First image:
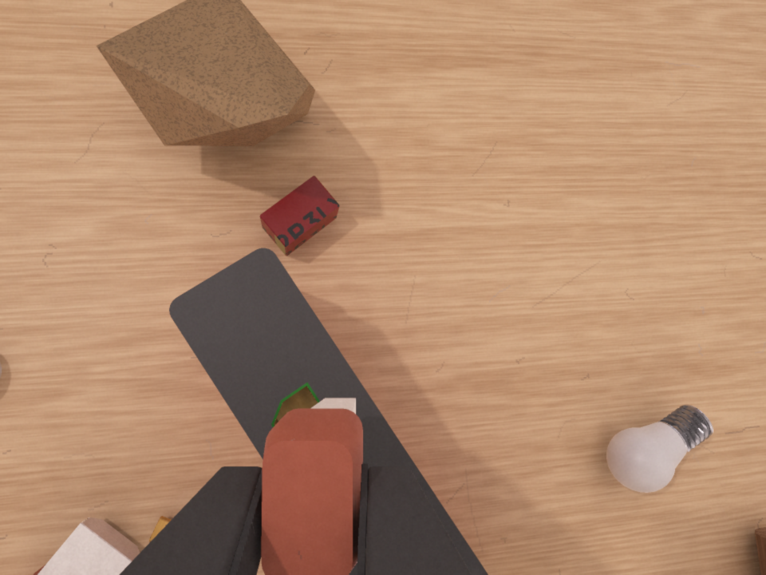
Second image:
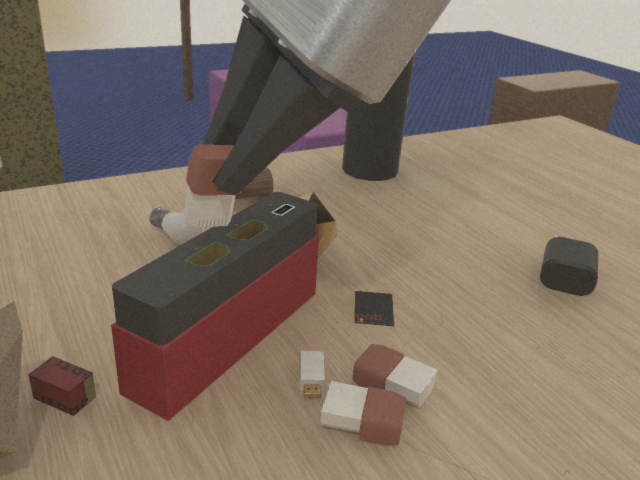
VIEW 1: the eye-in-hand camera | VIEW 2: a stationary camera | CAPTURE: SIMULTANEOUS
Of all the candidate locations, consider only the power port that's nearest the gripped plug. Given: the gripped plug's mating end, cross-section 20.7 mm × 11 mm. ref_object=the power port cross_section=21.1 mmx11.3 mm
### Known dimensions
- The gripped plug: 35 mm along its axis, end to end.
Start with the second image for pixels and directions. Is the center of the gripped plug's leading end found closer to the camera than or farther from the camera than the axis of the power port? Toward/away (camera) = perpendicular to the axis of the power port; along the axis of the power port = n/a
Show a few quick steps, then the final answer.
Tip at (208, 220), power port at (210, 254)
Gap along the axis ≈ 16.3 mm
Pushed straight in, it lands at (209, 250)
Its miss has a component of 3.8 px farther from the camera
Scale that way ≈ 1.06 px/mm
Offset = 3.8 / 1.06 = 3.6 mm
=> Farther

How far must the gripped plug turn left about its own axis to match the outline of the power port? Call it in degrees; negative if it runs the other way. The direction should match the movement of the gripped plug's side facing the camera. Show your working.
Across its tip, its midline runs from (186, 220) to (230, 219)
Matched to the power port, that would run from (193, 228) to (222, 212)
So it's rolled about 34° left
=> -34

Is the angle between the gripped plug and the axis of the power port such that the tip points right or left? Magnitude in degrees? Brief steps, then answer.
Tip at (208, 220)
30 mm back along its center line: (218, 162)
If it were straight, that would be at (206, 158)
The difference has a component of 11.0 px right
At about 2.33 px/mm, that's 11.0 / 2.33 = 4.7 mm
Its tail end leans asin(4.7 / 30) = 9° that way, so its tip points left
=> Left, 9°

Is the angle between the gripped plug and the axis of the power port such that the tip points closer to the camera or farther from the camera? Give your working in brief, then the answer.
If it were straight, the gripped plug would be seen about 63° from end-on
It's seen about 57° from end-on
Its tail end leans 63 - 57 = 6° closer to the camera, so its tip points farther from the camera
=> Farther

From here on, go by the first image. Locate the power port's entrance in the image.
(310, 435)

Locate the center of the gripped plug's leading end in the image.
(330, 447)

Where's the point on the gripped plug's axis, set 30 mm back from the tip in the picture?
(311, 499)

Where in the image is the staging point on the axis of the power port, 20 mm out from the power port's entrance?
(313, 447)

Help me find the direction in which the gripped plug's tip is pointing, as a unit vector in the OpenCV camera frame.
[0.00, 0.05, 1.00]

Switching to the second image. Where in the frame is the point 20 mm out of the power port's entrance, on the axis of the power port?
(209, 216)

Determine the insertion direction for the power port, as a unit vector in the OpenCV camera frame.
[-0.06, 0.88, 0.48]

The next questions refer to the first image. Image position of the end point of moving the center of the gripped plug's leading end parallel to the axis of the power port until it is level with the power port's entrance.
(325, 438)
